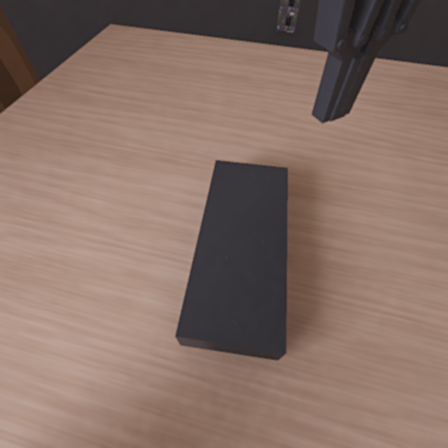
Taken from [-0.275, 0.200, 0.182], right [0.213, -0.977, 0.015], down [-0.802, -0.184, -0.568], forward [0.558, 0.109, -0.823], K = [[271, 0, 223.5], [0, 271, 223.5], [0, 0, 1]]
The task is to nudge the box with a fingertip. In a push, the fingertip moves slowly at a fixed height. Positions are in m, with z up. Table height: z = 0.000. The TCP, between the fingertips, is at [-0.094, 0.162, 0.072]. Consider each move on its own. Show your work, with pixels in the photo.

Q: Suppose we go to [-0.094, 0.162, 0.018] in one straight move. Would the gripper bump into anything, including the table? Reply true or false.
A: Path of the gripper's tip: [330, 113] to [309, 171]
Height above the table: 0.072 m to 0.018 m
Nothing is in the way.
Answer: false

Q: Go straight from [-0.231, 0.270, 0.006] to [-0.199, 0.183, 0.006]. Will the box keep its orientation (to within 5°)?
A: Center of mass: [241, 244]
Path: [128, 302] to [268, 284]
Looking along the push, its line passes 0.030 m right of the center of mass.
Pushing on the right turns it counterclockwise.
Answer: No

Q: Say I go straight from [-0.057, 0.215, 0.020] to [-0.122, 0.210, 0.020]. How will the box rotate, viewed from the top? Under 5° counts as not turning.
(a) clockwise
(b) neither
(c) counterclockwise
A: Center of mass: [241, 244]
Path: [255, 133] to [249, 182]
The line of the push goes through the center of mass.
That leaves almost no lever to turn it.
Answer: b

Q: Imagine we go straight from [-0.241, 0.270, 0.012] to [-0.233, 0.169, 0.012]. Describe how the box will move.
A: Center of mass: [241, 244]
Path: [119, 314] to [286, 340]
Looking along the push, its line passes 0.061 m right of the center of mass.
Pushing on the right turns it counterclockwise.
Answer: It slides, and turns counterclockwise by about 45° (seen from above).

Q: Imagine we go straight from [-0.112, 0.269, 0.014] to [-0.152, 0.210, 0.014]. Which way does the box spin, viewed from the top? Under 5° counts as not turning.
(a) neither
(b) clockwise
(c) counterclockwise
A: Center of mass: [241, 244]
Path: [184, 167] to [241, 216]
Looking along the push, its line passes 0.016 m left of the center of mass.
Pushing on the left turns it clockwise.
Answer: b
